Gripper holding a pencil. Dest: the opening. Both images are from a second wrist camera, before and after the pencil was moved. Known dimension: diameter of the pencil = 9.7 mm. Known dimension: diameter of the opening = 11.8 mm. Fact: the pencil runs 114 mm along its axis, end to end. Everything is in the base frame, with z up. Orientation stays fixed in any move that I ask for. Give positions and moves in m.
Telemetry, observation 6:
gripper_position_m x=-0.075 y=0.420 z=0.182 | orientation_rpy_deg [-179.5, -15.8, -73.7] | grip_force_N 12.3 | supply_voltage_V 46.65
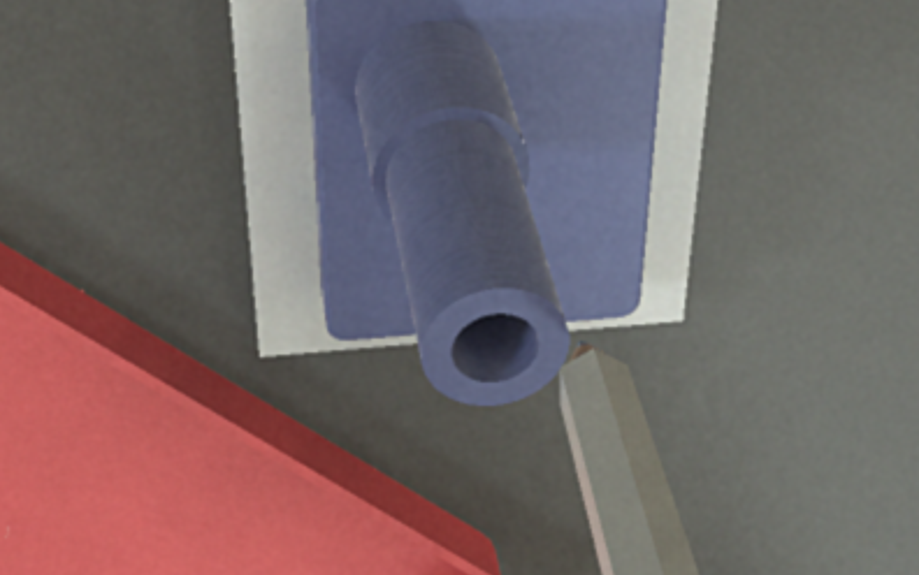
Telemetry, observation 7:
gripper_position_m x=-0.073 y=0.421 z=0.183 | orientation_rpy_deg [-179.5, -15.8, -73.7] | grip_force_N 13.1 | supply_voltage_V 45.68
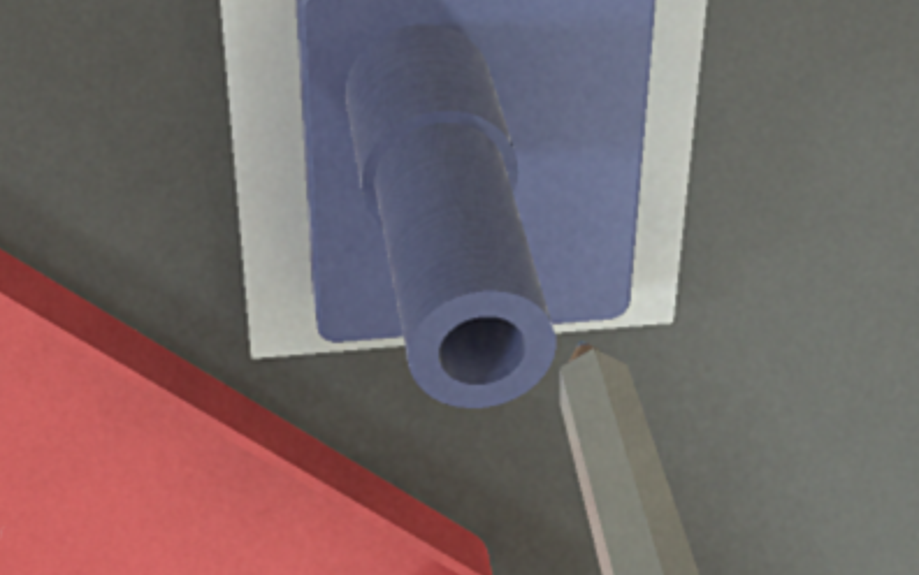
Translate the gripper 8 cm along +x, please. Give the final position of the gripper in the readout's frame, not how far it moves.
x=0.007 y=0.421 z=0.183

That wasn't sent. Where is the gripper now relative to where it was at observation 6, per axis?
x=0.002 y=0.001 z=0.001

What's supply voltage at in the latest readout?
45.68 V
